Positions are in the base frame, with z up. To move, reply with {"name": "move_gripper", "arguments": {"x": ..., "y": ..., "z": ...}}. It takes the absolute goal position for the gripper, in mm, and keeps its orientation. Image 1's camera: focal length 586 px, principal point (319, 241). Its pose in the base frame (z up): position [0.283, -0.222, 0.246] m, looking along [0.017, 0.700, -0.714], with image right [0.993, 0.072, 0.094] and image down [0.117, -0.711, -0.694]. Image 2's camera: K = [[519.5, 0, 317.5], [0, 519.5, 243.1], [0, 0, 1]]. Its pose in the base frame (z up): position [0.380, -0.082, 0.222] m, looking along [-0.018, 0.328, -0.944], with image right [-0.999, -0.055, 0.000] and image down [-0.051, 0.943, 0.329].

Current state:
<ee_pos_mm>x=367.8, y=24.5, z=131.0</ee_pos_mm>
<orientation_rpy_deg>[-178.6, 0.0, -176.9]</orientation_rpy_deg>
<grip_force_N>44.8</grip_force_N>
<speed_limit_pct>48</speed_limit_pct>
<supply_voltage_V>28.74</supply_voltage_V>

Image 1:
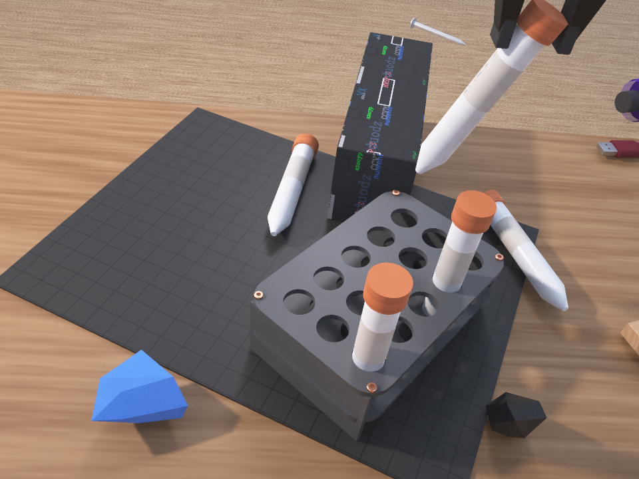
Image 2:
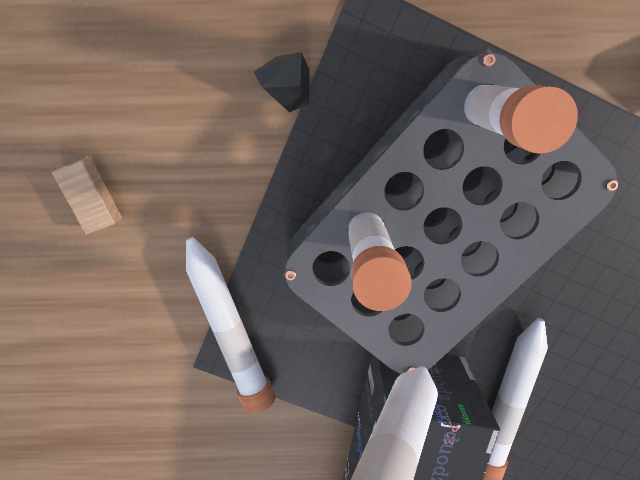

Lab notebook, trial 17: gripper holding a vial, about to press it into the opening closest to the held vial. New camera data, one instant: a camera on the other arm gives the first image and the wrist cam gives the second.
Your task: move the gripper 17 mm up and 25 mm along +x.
{"name": "move_gripper", "arguments": {"x": 392.8, "y": 24.5, "z": 148.0}}

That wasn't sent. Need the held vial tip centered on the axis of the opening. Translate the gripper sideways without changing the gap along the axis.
{"name": "move_gripper", "arguments": {"x": 367.7, "y": 27.4, "z": 131.0}}
